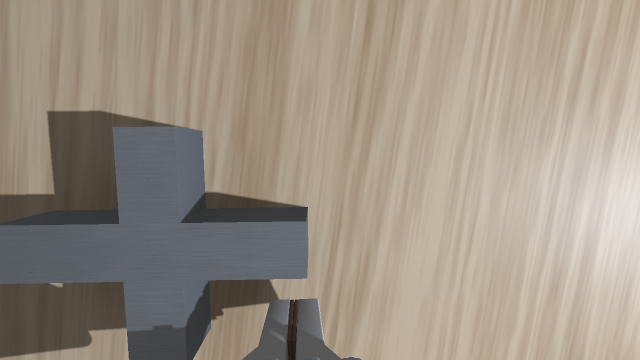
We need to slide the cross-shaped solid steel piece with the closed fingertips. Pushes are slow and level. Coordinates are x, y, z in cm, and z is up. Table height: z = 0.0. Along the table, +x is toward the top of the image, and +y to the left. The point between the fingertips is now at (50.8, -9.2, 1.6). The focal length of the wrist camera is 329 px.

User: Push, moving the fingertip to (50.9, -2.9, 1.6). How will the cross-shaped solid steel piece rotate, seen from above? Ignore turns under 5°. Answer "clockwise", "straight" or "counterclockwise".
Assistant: clockwise

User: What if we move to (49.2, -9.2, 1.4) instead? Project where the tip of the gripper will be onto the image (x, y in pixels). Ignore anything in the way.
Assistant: (295, 340)
